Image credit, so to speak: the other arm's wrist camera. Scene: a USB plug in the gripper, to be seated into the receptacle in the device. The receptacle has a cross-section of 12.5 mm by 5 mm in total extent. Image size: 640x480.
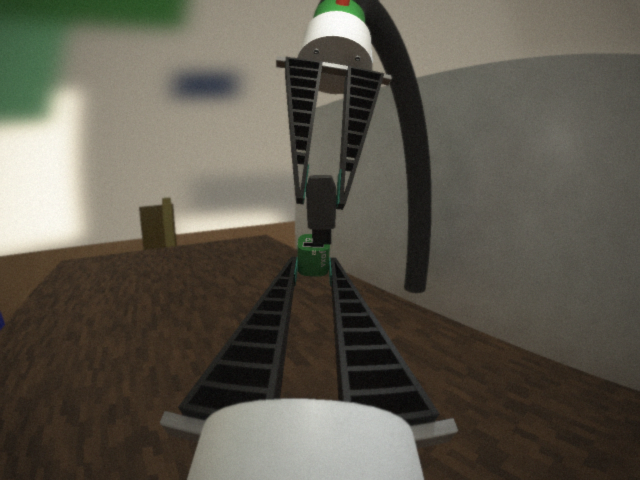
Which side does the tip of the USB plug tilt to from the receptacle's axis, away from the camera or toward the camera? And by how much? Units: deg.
0°
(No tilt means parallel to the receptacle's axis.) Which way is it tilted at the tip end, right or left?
right
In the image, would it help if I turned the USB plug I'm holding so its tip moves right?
No
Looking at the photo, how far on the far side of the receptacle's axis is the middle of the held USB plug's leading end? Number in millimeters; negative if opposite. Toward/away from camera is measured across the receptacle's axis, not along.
+1.6
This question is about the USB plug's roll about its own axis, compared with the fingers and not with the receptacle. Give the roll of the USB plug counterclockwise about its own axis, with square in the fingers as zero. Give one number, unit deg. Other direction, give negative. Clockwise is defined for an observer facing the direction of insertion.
-1
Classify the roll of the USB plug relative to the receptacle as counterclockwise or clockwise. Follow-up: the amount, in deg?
0°
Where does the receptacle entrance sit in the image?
(313, 244)
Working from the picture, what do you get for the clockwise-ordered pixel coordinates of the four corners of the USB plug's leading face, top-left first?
(312, 241), (331, 241), (331, 244), (312, 245)
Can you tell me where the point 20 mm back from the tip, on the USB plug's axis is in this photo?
(321, 215)
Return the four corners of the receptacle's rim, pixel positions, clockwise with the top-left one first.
(303, 242), (323, 242), (323, 247), (303, 246)
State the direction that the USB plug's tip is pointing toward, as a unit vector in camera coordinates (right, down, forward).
[0.02, 0.88, 0.48]
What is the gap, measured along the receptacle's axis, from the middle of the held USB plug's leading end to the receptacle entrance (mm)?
0.4
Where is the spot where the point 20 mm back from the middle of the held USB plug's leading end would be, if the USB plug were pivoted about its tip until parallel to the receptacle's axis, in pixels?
(322, 215)
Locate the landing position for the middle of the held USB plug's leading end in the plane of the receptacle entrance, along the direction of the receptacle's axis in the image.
(321, 243)
